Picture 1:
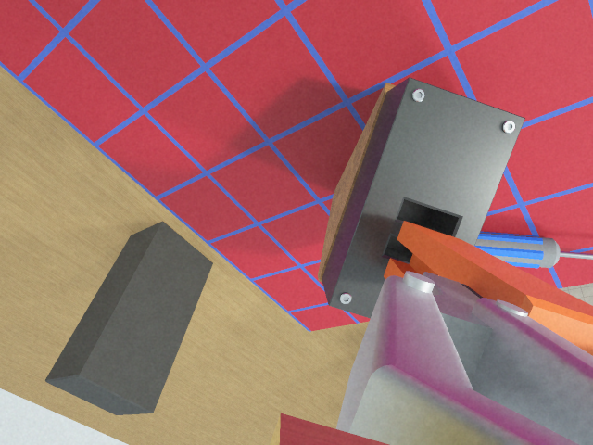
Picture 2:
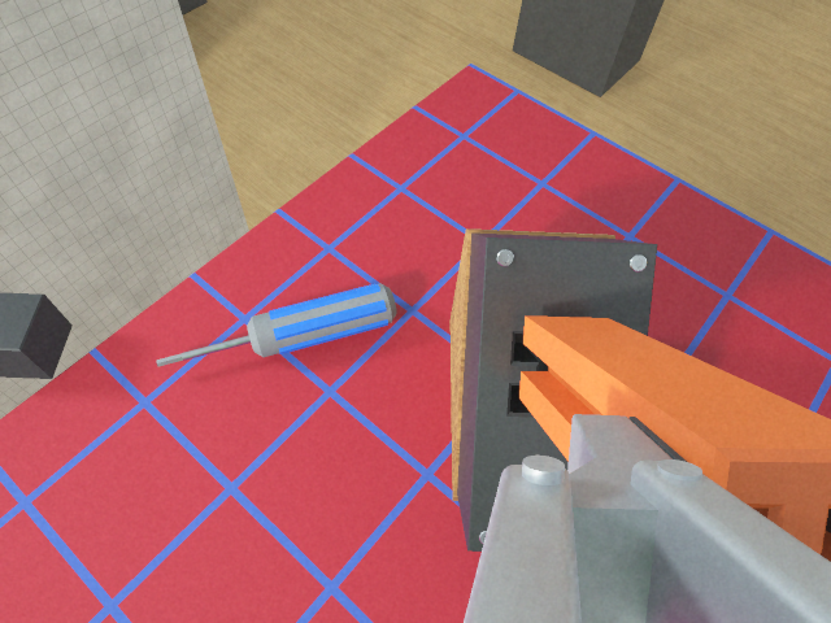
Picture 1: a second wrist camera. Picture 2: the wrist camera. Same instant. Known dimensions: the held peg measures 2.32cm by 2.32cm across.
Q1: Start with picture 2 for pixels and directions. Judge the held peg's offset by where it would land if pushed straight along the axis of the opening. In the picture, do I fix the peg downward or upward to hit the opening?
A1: Fix it downward in the picture.

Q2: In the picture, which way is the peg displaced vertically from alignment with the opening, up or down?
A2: Up

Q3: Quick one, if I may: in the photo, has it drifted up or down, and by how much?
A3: Up, 7.3 mm

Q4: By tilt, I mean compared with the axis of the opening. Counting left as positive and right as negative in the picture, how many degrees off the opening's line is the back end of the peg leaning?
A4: -3°

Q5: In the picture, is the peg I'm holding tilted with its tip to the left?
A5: Yes
